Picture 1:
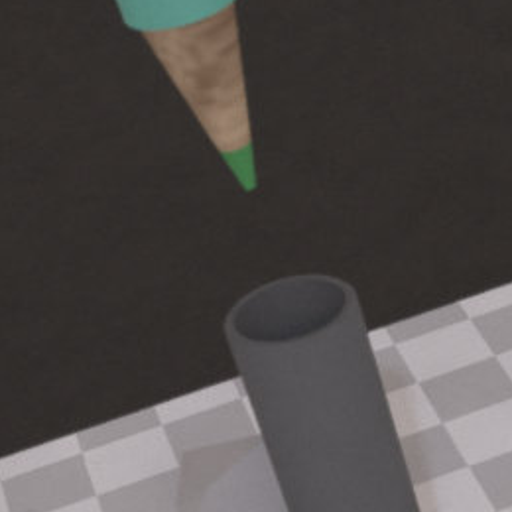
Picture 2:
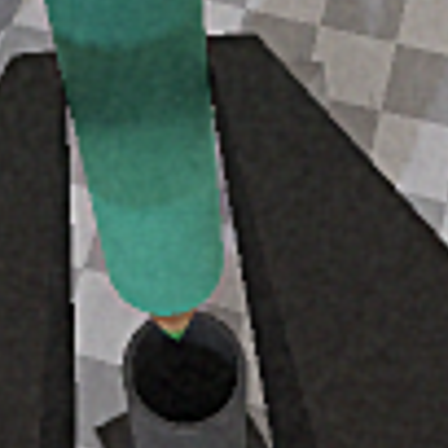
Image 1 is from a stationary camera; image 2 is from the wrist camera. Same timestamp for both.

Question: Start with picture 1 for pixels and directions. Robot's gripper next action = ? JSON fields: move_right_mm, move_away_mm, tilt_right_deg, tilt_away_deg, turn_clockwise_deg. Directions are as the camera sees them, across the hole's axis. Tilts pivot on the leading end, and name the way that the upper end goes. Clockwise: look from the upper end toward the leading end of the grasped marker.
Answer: {"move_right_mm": 0.0, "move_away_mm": 1.4, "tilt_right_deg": 2, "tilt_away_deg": -1, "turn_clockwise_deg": 0}
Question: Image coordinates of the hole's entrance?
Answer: [289, 309]
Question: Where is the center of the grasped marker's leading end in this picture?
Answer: [250, 187]
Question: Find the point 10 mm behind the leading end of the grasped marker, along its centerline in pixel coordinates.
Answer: [222, 111]
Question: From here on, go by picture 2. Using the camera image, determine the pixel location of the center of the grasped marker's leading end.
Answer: [176, 334]
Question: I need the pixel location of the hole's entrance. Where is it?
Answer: [184, 369]
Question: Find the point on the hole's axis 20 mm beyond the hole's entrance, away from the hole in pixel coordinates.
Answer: [180, 319]
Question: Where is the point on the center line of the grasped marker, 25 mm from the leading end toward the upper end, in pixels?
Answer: [163, 252]
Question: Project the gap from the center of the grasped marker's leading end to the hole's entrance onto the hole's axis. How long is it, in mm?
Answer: 18.2 mm
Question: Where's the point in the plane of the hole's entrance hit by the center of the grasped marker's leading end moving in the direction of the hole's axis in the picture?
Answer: [180, 378]
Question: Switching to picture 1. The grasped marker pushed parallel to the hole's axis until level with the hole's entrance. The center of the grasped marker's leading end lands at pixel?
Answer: [291, 314]
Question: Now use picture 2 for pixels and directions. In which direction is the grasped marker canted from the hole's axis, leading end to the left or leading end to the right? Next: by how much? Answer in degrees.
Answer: Right, 1.4°
